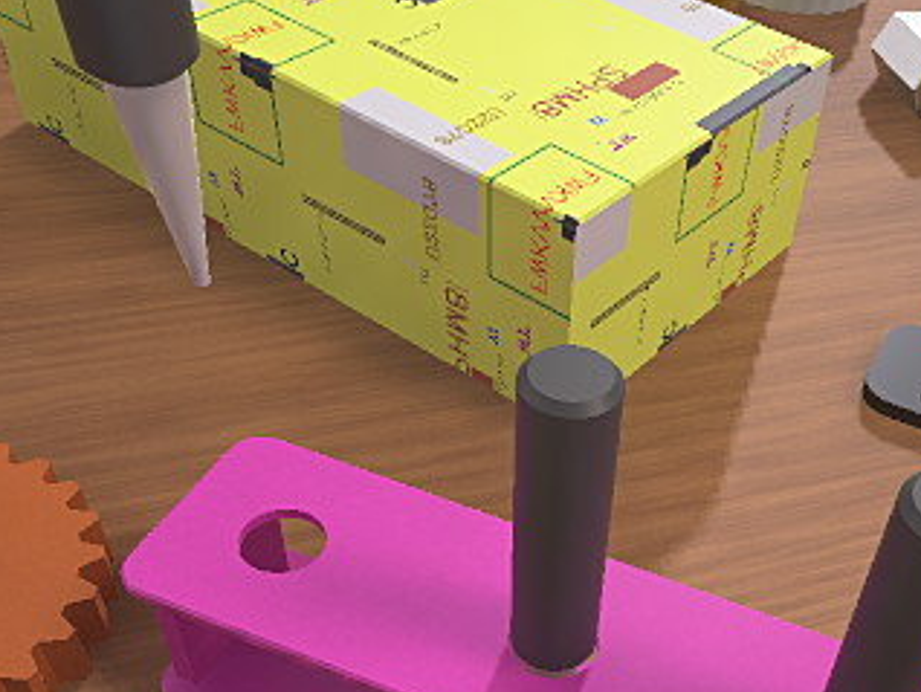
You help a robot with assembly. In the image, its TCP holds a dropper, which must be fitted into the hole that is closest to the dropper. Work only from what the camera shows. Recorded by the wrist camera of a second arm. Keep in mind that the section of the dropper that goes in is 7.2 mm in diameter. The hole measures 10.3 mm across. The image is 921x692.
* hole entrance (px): (282, 540)
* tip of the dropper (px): (202, 282)
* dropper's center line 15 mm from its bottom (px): (163, 142)
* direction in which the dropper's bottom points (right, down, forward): [-0.07, 0.60, 0.80]
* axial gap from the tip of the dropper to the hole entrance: 35.3 mm
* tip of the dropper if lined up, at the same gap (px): (233, 292)
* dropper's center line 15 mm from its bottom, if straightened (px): (170, 137)
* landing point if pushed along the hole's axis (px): (257, 530)
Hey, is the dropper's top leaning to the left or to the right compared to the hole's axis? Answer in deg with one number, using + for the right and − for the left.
-2
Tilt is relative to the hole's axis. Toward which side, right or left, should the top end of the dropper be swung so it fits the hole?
right
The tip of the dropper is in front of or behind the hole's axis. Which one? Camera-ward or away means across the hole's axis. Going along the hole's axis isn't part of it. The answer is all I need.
behind
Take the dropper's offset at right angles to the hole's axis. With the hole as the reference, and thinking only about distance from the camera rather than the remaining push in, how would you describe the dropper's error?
Further from the camera than the target
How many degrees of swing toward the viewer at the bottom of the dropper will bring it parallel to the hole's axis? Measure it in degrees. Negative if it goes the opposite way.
+3
